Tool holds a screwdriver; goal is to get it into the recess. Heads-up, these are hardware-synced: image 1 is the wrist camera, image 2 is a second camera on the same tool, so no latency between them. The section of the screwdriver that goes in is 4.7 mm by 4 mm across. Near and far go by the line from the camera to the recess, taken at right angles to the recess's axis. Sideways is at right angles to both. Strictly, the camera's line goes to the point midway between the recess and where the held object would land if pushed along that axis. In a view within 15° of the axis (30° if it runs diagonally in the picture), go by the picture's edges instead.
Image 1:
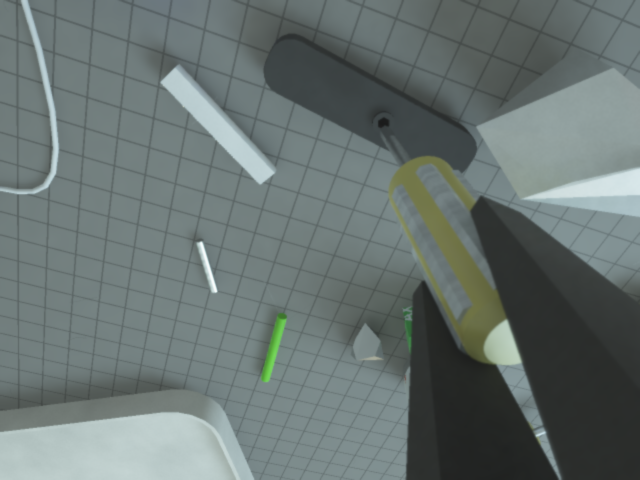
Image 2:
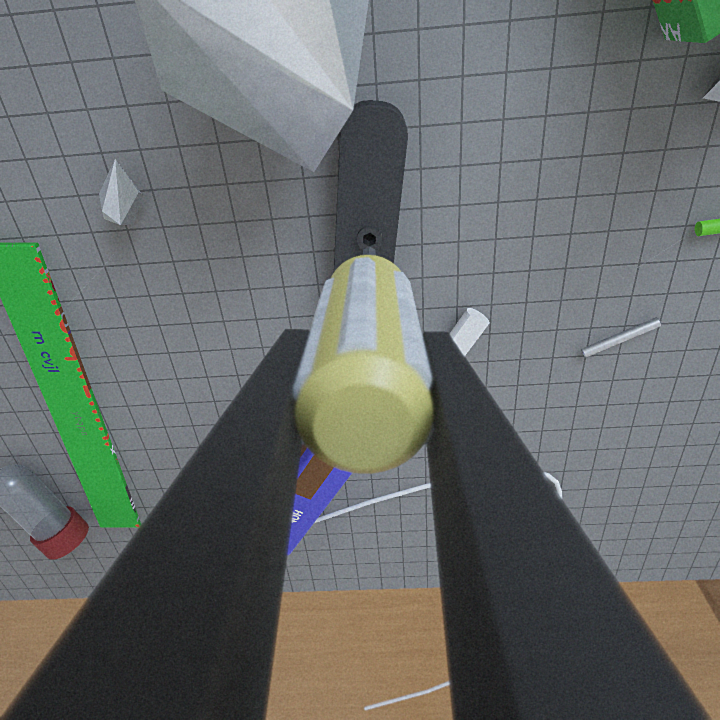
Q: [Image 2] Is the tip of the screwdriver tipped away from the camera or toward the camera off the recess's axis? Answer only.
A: Away
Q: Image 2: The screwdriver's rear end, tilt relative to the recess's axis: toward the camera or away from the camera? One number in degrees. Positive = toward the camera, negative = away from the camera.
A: +8
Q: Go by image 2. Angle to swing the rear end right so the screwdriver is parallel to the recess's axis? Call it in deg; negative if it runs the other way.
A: 0
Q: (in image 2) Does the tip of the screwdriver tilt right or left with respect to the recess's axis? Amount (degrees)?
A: 0°
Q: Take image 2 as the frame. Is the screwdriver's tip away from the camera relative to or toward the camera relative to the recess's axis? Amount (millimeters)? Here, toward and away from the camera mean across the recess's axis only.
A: Away, 1 mm
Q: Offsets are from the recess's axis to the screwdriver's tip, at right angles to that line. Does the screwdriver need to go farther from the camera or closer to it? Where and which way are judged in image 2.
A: Closer to the camera, by 1 mm.
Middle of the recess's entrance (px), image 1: [383, 123]
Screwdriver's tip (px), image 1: [384, 131]
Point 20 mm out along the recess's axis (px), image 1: [389, 140]
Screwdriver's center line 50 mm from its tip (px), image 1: [426, 195]
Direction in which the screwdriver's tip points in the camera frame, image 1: [-0.14, -0.57, 0.81]
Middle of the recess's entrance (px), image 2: [369, 239]
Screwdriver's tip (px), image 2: [369, 253]
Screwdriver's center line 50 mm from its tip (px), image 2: [367, 301]
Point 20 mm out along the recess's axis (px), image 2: [369, 262]
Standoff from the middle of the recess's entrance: 10 mm
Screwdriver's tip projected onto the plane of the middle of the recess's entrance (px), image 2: [369, 241]
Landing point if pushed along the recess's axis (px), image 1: [382, 122]
